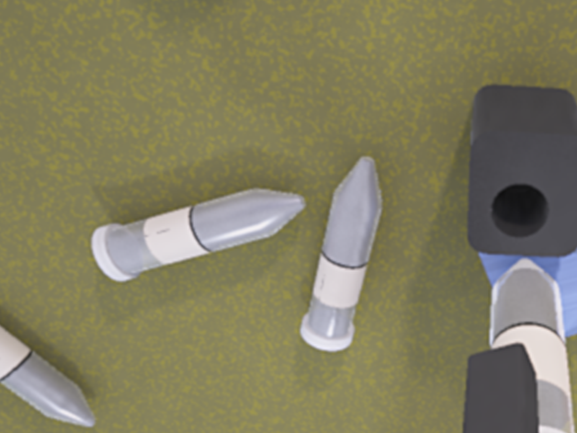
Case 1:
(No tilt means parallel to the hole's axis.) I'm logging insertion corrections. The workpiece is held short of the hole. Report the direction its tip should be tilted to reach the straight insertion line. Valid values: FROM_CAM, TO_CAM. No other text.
FROM_CAM
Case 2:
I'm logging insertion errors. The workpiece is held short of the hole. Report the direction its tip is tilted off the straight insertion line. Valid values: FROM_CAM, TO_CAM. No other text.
TO_CAM
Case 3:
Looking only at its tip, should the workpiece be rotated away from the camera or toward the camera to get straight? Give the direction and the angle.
Away from the camera, 2°
